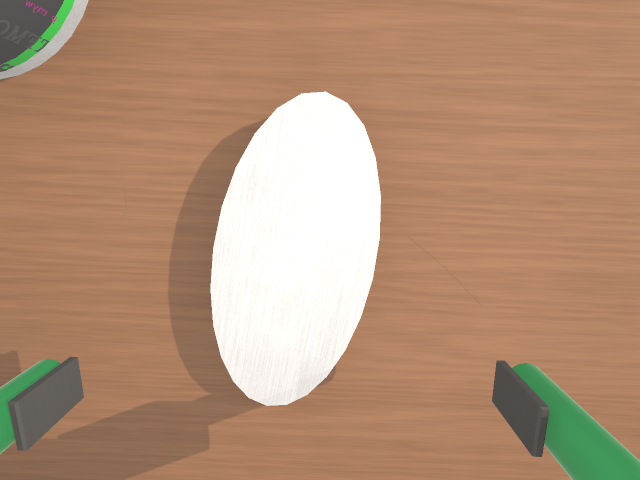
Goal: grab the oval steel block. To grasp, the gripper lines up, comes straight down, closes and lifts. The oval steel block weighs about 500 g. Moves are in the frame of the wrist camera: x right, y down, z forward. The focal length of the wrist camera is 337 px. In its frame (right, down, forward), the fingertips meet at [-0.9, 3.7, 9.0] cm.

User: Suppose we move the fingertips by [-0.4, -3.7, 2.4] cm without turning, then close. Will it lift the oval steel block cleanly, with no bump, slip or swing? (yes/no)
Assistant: yes

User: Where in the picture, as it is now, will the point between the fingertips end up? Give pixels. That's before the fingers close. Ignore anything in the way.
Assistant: [280, 239]

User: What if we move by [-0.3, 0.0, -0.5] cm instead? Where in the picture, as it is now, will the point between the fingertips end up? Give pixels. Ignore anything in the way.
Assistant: [271, 386]

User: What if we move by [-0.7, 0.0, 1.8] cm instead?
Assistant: [271, 355]

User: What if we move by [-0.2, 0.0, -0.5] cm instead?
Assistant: [277, 387]

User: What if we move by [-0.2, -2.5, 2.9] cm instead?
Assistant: [287, 274]

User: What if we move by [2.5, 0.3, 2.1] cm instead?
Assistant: [368, 359]
